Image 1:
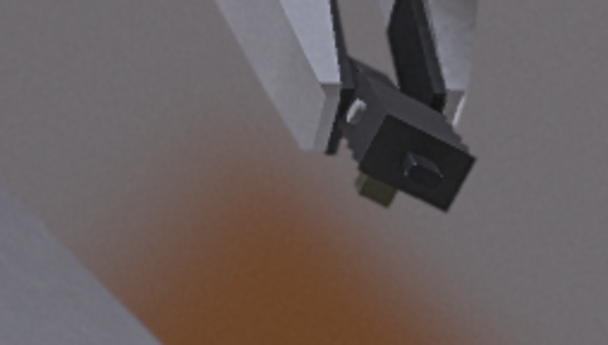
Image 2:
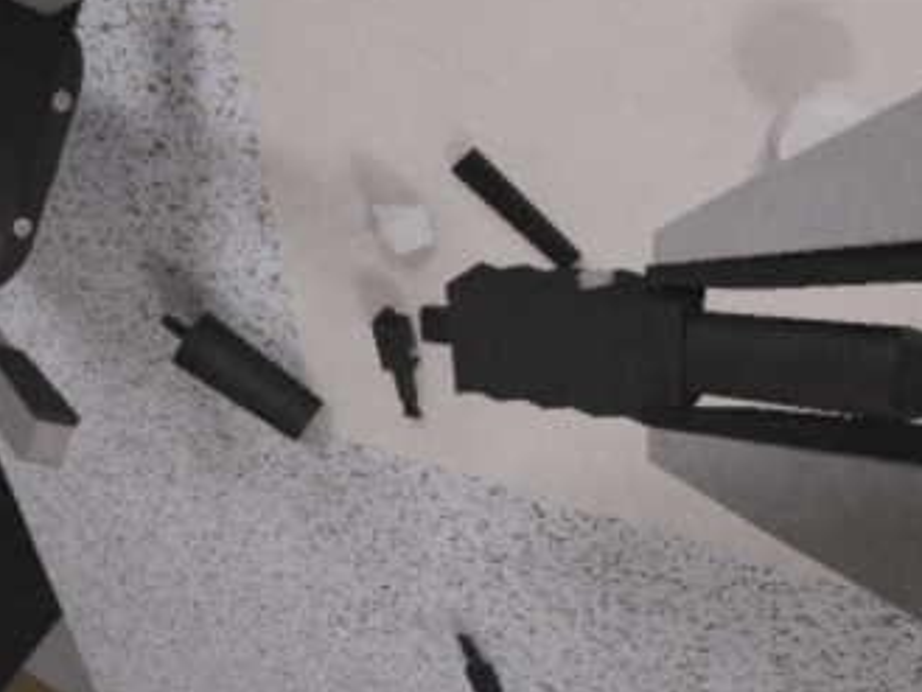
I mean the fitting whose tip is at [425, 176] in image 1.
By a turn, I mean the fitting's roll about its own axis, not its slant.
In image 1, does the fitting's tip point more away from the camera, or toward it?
toward

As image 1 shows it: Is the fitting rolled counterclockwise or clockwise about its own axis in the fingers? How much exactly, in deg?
clockwise, 22°

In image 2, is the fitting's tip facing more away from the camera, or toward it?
away
